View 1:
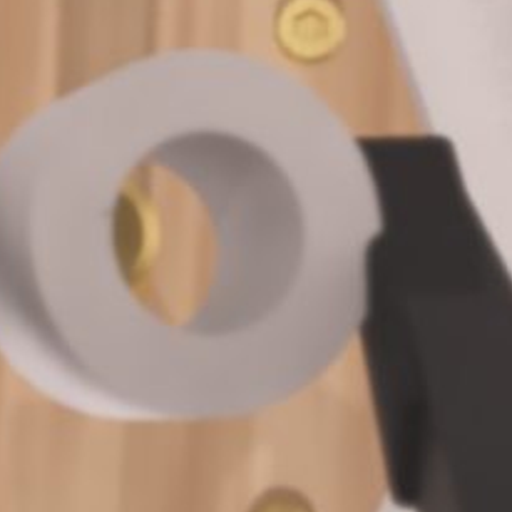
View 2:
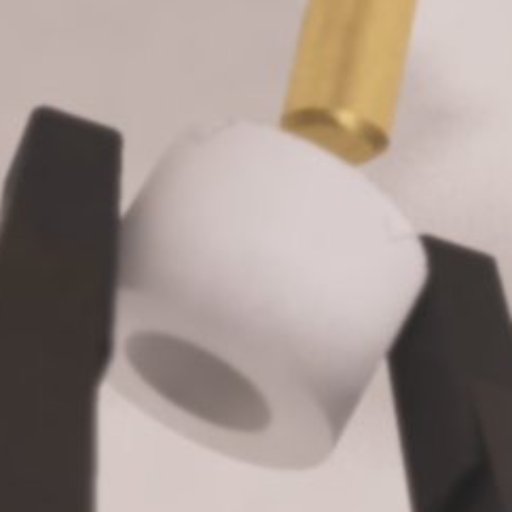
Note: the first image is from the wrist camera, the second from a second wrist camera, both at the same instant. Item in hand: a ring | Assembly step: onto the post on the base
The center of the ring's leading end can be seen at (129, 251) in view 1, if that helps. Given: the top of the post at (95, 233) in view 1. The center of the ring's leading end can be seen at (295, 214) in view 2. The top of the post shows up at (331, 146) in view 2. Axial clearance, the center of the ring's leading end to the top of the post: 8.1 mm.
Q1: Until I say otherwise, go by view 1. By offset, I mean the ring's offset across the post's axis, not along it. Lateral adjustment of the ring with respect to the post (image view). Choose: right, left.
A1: Left

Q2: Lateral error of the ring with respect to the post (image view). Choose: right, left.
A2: Right

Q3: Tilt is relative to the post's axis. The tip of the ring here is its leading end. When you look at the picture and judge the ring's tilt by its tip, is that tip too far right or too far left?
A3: The tip is too far left.

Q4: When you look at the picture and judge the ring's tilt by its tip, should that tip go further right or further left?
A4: The tip should go further right.

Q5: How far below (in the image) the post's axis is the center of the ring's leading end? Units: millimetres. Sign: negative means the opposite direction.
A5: 2.0
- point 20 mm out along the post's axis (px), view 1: (93, 206)
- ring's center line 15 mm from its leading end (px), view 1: (197, 235)
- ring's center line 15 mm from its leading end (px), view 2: (211, 358)
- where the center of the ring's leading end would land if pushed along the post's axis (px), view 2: (314, 128)
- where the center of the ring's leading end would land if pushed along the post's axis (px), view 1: (128, 260)
